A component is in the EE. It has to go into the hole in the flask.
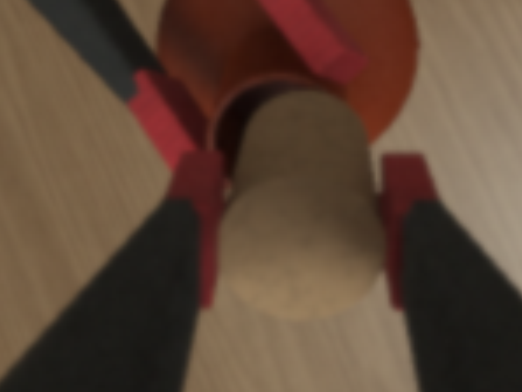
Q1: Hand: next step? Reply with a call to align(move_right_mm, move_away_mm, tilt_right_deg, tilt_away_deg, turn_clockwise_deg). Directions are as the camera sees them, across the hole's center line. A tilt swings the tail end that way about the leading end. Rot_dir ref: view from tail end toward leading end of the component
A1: align(-5.3, 1.1, 0, -5, 0)
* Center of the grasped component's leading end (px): (306, 147)
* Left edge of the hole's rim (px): (213, 139)
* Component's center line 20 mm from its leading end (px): (303, 199)
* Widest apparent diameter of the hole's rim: 132 px
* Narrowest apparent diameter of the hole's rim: 122 px
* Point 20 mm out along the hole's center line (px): (275, 185)
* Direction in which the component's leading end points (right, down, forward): [0.00, -0.39, 0.92]
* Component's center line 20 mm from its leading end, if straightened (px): (305, 190)
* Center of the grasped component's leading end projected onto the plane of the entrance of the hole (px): (306, 139)
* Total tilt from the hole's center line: 5.1 deg
